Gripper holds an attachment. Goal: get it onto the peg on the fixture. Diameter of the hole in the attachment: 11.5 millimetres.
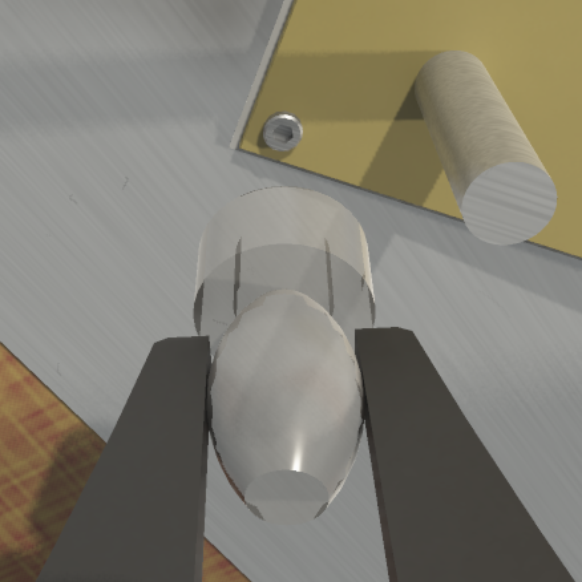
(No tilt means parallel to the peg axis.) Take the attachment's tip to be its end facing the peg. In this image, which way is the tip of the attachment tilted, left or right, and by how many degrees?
Right, 3.1 degrees

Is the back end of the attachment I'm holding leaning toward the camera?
No.

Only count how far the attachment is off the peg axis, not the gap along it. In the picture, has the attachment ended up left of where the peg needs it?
Yes

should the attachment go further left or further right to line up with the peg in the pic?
further right
